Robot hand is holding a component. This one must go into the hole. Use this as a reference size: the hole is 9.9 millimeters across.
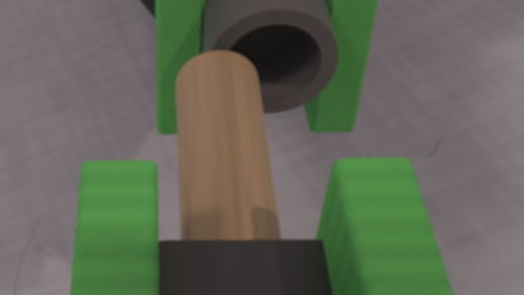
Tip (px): [216, 84]
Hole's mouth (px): [272, 64]
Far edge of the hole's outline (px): [275, 100]
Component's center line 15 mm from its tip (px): [226, 191]
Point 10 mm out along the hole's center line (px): [283, 130]
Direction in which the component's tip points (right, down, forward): [0.03, -0.74, 0.67]
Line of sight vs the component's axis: 39°
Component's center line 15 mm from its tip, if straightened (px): [226, 191]
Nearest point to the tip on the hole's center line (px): [275, 80]
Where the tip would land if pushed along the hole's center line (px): [215, 68]
